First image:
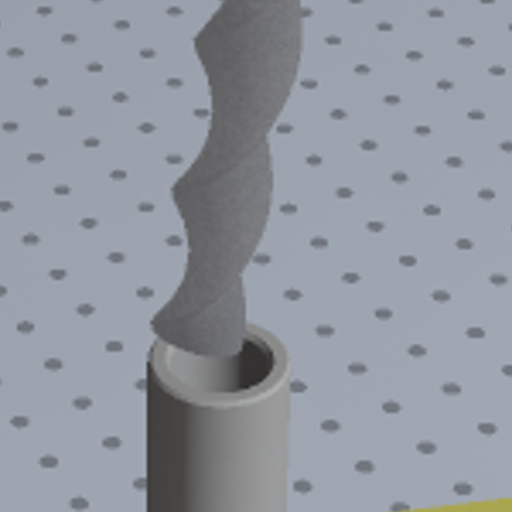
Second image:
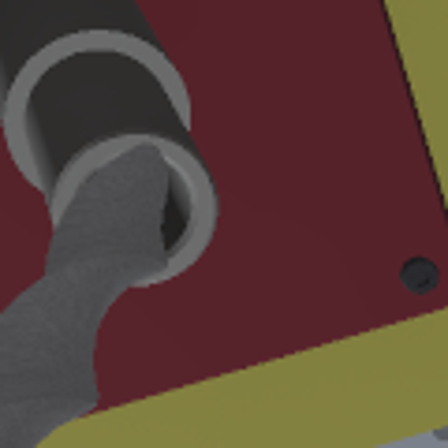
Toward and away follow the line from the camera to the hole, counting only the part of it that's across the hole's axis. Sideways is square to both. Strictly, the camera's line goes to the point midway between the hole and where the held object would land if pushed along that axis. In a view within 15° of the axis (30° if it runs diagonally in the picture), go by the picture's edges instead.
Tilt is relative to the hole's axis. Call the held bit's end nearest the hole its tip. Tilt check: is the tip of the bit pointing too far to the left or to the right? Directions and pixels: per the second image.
right
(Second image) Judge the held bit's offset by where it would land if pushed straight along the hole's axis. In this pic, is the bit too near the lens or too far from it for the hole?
Too near
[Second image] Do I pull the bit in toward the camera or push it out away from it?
Push it out away from the camera, 2 mm.
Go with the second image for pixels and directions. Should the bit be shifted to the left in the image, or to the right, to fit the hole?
It should be shifted to the left.
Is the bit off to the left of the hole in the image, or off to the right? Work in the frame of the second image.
It's off to the right.
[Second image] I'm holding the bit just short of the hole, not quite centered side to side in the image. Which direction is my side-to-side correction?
Leftward.
